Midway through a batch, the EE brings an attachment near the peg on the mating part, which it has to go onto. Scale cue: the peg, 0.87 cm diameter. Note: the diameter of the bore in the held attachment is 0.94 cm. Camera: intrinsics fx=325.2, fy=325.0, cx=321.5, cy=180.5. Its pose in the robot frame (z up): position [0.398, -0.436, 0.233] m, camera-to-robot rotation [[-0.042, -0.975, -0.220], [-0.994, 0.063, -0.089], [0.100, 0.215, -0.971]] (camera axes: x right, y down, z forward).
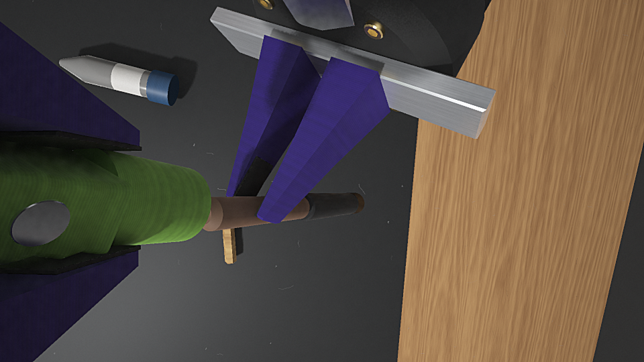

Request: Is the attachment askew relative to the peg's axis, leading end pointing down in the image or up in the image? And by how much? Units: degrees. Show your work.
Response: Leading end at (181, 204)
20 mm back along its center line: (84, 197)
If it were straight, that would be at (72, 207)
The difference has a component of 9.7 px up in the image
At about 6.66 px/mm, that's 9.7 / 6.66 = 1.5 mm
Its rear end leans asin(1.5 / 20) = 4° that way, so its leading end points down in the image
Answer: down, 4 deg
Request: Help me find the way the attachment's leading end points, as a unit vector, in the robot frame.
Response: [-0.34, -0.39, -0.86]
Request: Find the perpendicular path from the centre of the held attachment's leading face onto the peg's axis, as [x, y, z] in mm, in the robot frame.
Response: [-3.3, 5.0, -2.1]
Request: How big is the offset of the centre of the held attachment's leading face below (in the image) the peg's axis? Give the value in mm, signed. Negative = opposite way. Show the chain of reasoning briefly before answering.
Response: Leading end at (181, 204), peg at (204, 214)
Gap along the axis ≈ 11.7 mm
Pushed straight on, it lands at (221, 202)
Its miss has a component of 10.9 px up in the image
Scale that way ≈ 4.13 px/mm
Offset = 10.9 / 4.13 = 2.6 mm
Answer: -2.6
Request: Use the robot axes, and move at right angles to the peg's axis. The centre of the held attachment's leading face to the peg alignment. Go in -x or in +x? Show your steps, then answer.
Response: Move down in the image ≈ 2.6 mm, along [-0.96, 0.01, 0.28]
Move away from the camera ≈ 5.8 mm, along [-0.13, 0.86, -0.49]
x: 2.6 × -0.96 + 5.8 × -0.13 = -3.2 mm
Answer: -x
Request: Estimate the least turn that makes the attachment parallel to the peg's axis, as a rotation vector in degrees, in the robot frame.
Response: [-7, -4, 4]
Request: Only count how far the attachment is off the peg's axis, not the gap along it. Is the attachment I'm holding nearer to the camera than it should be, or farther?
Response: It's nearer than it should be.
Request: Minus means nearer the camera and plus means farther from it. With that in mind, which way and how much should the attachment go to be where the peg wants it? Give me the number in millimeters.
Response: +5.8 mm
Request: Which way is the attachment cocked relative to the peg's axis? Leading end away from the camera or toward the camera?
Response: away
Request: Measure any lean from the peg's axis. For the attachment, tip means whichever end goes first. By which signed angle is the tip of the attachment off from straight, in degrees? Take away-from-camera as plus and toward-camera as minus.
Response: +8°
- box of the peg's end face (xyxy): [196, 204, 211, 224]
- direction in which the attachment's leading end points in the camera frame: [0.31, 0.12, 0.94]
